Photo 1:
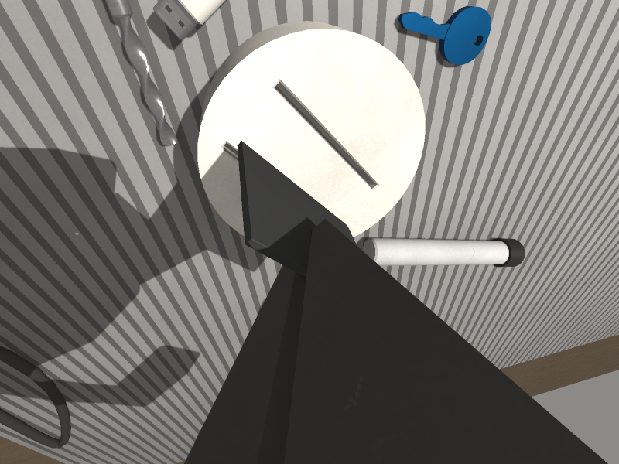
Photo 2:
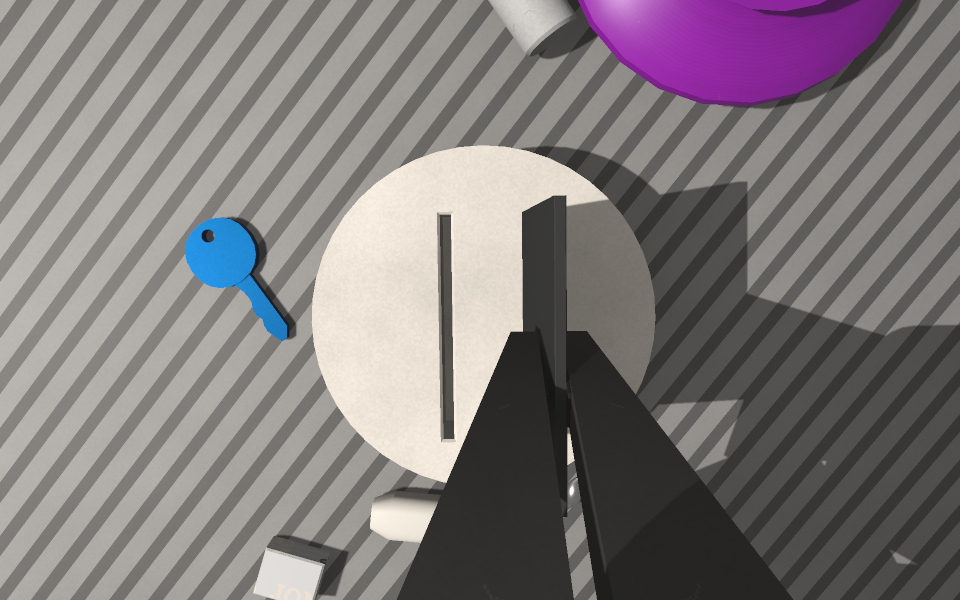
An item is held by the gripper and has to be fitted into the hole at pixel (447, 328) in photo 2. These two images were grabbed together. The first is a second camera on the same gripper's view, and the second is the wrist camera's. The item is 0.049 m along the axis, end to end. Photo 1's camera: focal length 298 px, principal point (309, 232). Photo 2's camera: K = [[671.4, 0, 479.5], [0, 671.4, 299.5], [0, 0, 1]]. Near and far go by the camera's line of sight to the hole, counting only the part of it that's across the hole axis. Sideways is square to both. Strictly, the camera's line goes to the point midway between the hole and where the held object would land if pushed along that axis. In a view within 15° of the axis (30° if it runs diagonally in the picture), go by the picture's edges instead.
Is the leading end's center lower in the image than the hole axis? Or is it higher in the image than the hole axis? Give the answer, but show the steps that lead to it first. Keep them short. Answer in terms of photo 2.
Leading end at (527, 330), hole at (447, 328)
Gap along the axis ≈ 7.9 mm
Pushed straight in, it lands at (524, 326)
Its miss has a component of 2.5 px toward the top of the picture
Scale that way ≈ 3.66 px/mm
Offset = 2.5 / 3.66 = 0.7 mm
Answer: higher
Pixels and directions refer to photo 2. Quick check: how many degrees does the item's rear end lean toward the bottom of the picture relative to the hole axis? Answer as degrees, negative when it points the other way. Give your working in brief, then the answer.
Leading end at (527, 330)
30 mm back along its center line: (545, 345)
If it were straight, that would be at (538, 349)
The difference has a component of 3.4 px toward the top of the picture
At about 4.59 px/mm, that's 3.4 / 4.59 = 0.7 mm
Its rear end leans asin(0.7 / 30) = 1° that way, so its leading end points toward the bottom of the picture
Answer: -1
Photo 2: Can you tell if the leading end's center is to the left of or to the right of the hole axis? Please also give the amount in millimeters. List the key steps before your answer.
Leading end at (527, 330), hole at (447, 328)
Gap along the axis ≈ 7.9 mm
Pushed straight in, it lands at (524, 326)
Its miss has a component of 77.7 px to the right
Scale that way ≈ 3.68 px/mm
Offset = 77.7 / 3.68 = 21.1 mm
Answer: right, 21.1 mm
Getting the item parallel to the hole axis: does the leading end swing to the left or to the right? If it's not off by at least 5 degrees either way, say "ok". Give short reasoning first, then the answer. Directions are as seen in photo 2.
Leading end at (527, 330)
30 mm back along its center line: (545, 345)
If it were straight, that would be at (538, 349)
The difference has a component of 6.4 px to the right
At about 4.64 px/mm, that's 6.4 / 4.64 = 1.4 mm
Its rear end leans asin(1.4 / 30) = 3° that way, so its leading end points to the left
Answer: ok
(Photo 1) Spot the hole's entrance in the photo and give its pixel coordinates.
(333, 144)
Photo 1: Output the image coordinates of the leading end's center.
(300, 191)
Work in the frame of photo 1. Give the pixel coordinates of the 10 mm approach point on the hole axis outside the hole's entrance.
(341, 155)
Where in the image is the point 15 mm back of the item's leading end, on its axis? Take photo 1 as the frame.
(308, 214)
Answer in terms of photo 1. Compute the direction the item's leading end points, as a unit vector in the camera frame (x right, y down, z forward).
[-0.21, -0.66, 0.72]
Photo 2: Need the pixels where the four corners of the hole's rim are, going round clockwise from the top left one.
(439, 214), (450, 214), (454, 439), (443, 439)
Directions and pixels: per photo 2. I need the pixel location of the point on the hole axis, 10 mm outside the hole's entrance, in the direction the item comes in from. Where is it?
(445, 334)
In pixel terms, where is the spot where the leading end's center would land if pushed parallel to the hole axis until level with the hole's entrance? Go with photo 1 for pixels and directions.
(296, 181)
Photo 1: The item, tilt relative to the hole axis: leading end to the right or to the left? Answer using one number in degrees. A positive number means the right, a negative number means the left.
2
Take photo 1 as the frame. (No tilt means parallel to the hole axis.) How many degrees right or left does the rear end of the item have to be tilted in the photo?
2° right.
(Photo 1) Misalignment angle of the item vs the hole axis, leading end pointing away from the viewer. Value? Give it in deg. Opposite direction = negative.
-2
